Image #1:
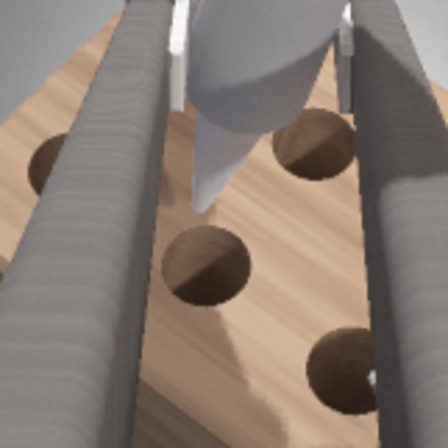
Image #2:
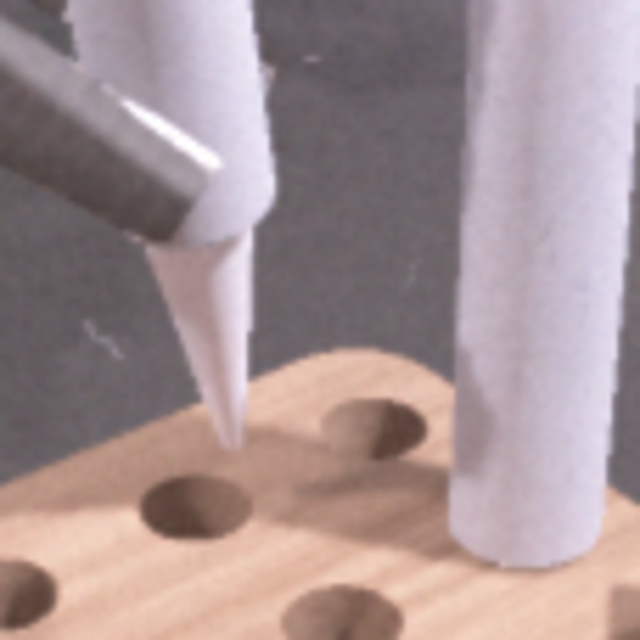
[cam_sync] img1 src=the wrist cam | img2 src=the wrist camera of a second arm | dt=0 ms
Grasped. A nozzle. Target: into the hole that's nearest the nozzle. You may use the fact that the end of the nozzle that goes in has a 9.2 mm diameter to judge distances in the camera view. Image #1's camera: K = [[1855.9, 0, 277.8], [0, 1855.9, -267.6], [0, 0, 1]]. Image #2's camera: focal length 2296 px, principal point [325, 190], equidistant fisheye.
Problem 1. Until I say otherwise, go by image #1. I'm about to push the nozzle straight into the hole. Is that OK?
Not yet. Swing the nozzle's rear end 11° to the left and 4° further from the camera, pivoting on its bottom. Shift the nozzle 1 mm to the right and 3 mm nearer to the camera. Then push it straight in.

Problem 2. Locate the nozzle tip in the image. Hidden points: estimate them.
[199, 205]

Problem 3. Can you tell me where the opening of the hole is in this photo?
[206, 265]

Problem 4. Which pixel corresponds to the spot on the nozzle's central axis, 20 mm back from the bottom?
[234, 109]

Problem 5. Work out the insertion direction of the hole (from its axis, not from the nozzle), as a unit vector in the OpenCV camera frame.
[-0.02, 0.72, 0.69]

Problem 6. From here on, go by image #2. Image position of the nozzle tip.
[233, 443]

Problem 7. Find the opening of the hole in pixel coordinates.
[195, 507]

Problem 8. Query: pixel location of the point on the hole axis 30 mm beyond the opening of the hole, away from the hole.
[187, 197]

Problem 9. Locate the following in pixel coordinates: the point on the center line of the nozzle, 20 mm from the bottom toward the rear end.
[202, 259]

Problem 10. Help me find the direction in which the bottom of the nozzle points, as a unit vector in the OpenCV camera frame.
[0.10, 0.78, 0.61]

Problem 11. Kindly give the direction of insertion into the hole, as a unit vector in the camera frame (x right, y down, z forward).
[-0.01, 0.88, 0.47]

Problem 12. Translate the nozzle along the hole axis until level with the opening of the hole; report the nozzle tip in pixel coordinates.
[234, 508]

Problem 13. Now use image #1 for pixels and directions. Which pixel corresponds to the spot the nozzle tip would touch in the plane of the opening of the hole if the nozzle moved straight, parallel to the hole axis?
[200, 239]

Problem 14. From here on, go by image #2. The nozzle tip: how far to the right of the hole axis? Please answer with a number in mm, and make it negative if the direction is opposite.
3

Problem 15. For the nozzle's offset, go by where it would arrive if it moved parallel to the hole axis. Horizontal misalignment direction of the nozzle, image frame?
right
